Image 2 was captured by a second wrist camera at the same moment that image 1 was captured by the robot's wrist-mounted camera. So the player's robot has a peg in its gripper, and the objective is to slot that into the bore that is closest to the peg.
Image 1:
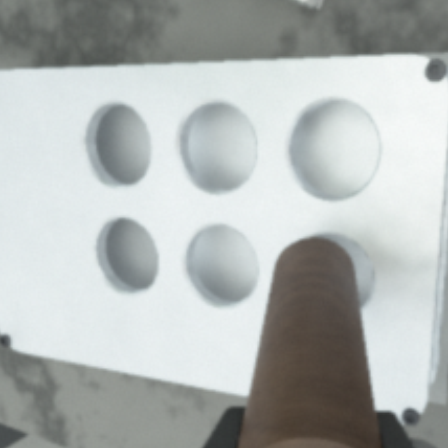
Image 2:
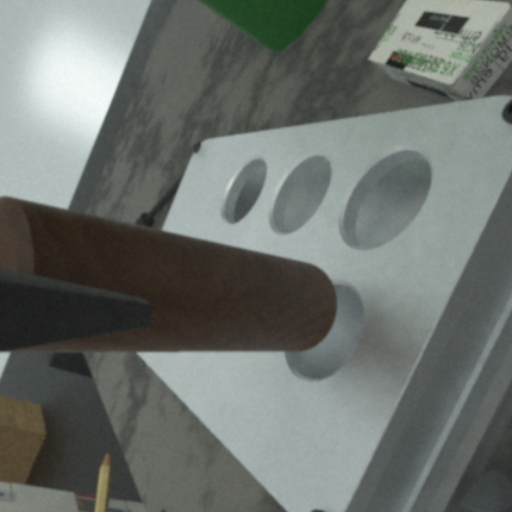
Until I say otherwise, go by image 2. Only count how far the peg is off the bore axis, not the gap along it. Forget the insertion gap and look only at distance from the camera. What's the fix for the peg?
Move it toward the camera.

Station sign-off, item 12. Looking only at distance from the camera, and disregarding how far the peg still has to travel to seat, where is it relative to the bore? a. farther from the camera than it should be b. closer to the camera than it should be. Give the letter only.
a

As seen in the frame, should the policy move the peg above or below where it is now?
Below

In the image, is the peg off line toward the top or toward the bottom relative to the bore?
Toward the top

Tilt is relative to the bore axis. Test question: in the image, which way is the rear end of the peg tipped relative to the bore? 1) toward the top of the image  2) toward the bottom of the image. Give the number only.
2

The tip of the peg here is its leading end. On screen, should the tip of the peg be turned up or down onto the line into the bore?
down

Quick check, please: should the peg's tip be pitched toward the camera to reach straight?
Yes
